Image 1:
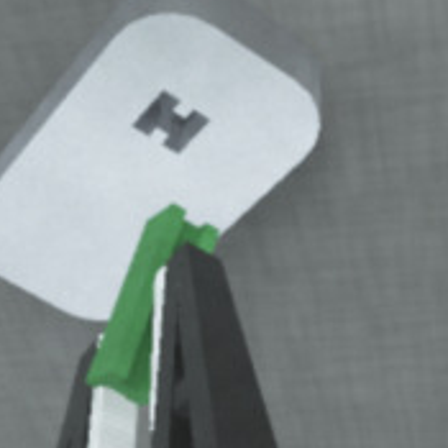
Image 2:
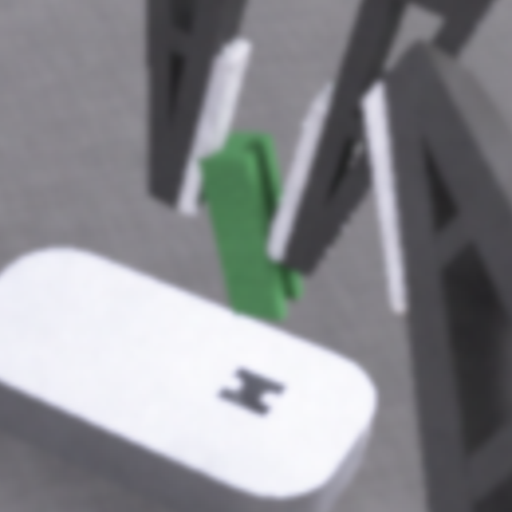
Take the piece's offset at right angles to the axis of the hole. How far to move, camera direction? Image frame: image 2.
4.2 mm away from the camera.

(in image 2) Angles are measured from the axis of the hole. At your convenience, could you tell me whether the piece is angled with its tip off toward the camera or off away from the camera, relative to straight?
Toward

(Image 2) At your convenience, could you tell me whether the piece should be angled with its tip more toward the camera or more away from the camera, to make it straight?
Away

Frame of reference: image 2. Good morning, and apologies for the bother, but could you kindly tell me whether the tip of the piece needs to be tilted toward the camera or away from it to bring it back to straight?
Away

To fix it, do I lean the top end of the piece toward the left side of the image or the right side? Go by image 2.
Right side

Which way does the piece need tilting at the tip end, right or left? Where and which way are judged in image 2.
Left
